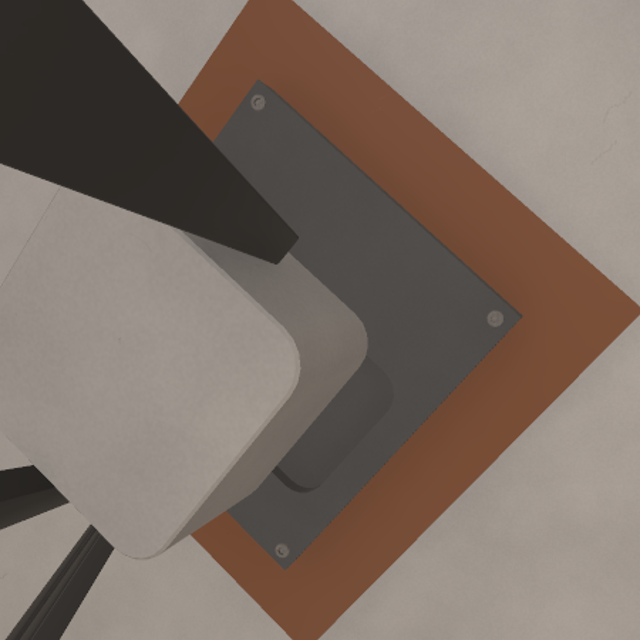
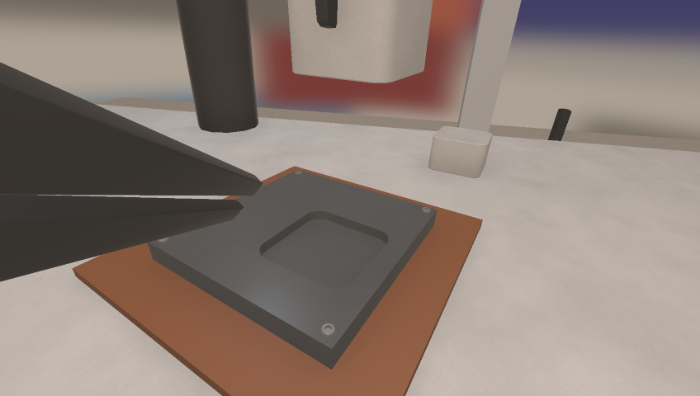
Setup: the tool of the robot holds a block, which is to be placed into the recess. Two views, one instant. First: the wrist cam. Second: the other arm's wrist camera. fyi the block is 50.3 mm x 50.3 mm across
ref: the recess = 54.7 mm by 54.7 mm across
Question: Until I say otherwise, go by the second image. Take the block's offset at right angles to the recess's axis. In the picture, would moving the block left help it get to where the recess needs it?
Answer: Yes
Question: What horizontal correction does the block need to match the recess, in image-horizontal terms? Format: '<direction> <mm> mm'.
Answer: left 15 mm
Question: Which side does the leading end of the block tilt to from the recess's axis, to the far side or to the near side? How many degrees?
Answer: 2 deg to the far side
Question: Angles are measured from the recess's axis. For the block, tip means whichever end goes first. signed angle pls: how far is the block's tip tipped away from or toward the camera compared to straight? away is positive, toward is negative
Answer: +2°
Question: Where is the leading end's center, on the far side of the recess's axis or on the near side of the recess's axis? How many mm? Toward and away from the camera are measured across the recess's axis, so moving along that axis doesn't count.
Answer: 26 mm to the far side
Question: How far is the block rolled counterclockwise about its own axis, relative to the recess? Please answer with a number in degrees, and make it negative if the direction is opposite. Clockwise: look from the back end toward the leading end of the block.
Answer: 1
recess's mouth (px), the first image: (295, 394)
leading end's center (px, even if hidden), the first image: (221, 346)
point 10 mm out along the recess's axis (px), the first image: (283, 398)
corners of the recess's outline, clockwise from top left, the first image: (287, 280), (405, 391), (303, 503), (195, 396)
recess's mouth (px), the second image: (326, 242)
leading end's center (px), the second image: (360, 71)
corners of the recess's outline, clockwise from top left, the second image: (251, 251), (315, 207), (394, 235), (342, 295)
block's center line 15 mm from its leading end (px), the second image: (361, 36)
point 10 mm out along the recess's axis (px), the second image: (326, 227)
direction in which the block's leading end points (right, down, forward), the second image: [-0.02, 0.87, 0.50]
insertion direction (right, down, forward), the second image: [-0.03, 0.88, 0.47]
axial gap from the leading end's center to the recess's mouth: 83 mm
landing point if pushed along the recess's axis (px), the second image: (353, 218)
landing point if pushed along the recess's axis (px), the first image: (348, 327)
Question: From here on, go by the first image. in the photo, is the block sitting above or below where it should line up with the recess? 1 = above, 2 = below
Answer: 1
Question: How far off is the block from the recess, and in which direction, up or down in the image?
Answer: 17 mm up
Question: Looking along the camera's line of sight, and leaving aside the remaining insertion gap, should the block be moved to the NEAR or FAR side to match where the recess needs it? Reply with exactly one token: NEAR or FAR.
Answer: FAR
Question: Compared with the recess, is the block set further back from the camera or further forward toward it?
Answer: Further forward
